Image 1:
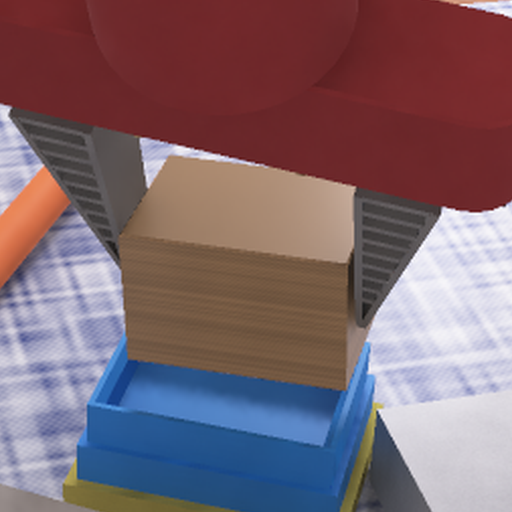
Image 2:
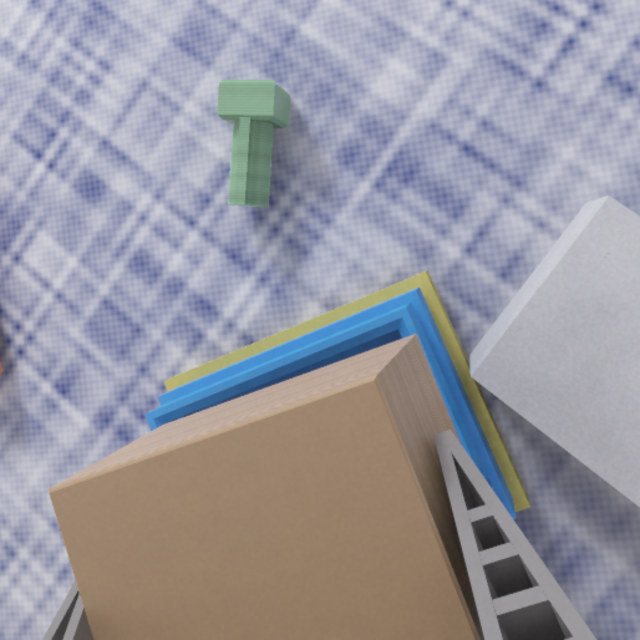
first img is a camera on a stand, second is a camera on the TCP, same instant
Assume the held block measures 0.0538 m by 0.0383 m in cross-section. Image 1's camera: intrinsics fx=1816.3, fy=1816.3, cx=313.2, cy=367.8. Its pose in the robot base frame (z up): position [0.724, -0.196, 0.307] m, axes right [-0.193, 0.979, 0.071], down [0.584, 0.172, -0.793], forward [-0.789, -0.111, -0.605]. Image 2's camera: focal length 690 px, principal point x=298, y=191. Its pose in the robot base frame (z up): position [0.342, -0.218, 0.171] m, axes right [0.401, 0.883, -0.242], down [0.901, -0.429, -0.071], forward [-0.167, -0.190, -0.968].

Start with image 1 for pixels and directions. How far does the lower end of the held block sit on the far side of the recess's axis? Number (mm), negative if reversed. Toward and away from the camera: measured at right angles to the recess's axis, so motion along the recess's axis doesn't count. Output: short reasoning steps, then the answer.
Image 1: leading end at x=256, y=331, recess at x=233, y=372
Image 2: leading end at x=320, y=482, recess at x=312, y=470
Let g be the gap along the axis, d the offset away from image 1's camera, and s the offset to the right in image 1
s ≈ 5.2 mm
In image 1 it looks 10.5 mm out along the axis: 0.79 g + 0.61 d = 10.5
In image 2 it looks 2.3 mm across the axis (right is positive): -0.94 d + 0.34 s = 2.3
Solving: g = 13.7 mm, d = -0.6 mm
Answer: -0.6
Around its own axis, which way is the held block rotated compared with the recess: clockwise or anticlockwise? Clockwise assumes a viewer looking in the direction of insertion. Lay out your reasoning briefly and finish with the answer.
Across its leading end, its midline runs from x=154, y=316 to x=362, y=346
Matched to the recess, that would run from x=153, y=318 to x=362, y=344
So it's rolled about 2° clockwise
Answer: Clockwise
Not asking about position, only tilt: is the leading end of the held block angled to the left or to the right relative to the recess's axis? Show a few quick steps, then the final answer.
Leading end at x=256, y=331
30 mm back along its center line: x=254, y=227
If it were straight, that would be at x=263, y=228
The difference has a component of 9.2 px to the left
At about 4.25 px/mm, that's 9.2 / 4.25 = 2.2 mm
Its rear end leans asin(2.2 / 30) = 4° that way, so its leading end points to the right
Answer: Right
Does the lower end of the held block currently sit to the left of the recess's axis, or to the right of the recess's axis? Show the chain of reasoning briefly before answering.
Leading end at x=256, y=331, recess at x=233, y=372
Gap along the axis ≈ 13.7 mm
Pushed straight in, it lands at x=254, y=375
Its miss has a component of 20.9 px to the right
Scale that way ≈ 4.0 px/mm
Offset = 20.9 / 4.0 = 5.2 mm
Answer: Right
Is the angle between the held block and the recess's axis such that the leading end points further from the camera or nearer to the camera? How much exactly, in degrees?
Nearer, 1 degree
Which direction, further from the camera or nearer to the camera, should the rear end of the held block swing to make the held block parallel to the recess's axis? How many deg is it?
Nearer, 1 degree
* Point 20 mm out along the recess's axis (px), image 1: x=236, y=307
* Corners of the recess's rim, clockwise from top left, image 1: x=150, y=309, x=355, y=348, x=323, y=440, x=105, y=398
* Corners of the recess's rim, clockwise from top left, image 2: x=164, y=424, x=397, y=330, x=480, y=522, x=230, y=606
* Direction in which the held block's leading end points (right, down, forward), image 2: [0.31, 0.04, 0.95]
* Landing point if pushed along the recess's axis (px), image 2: x=334, y=459
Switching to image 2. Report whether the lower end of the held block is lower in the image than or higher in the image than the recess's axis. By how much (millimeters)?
Higher, 2.5 mm
